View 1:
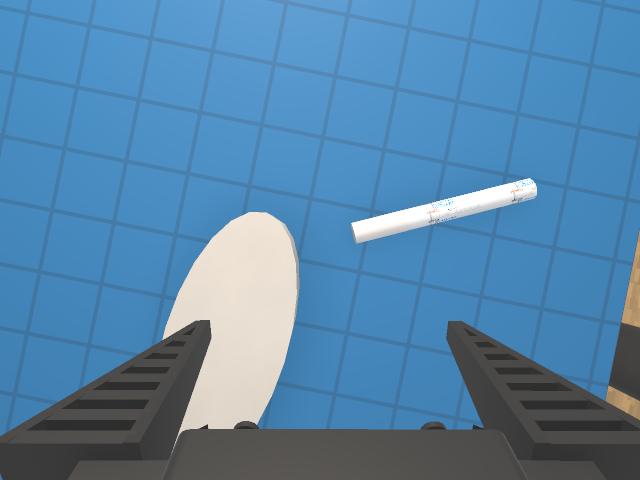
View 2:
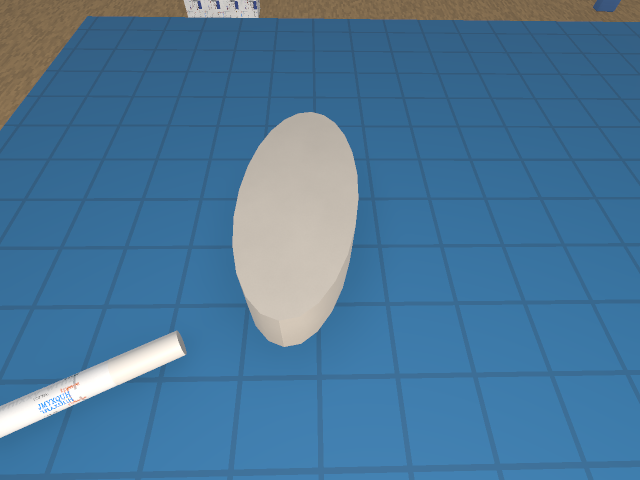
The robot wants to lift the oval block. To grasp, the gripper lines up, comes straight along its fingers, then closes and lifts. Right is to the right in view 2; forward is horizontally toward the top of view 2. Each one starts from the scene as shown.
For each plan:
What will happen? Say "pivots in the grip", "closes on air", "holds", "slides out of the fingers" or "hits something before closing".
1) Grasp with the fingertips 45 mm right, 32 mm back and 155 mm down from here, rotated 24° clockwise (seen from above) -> slides out of the fingers
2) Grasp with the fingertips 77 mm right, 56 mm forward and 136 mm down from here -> closes on air
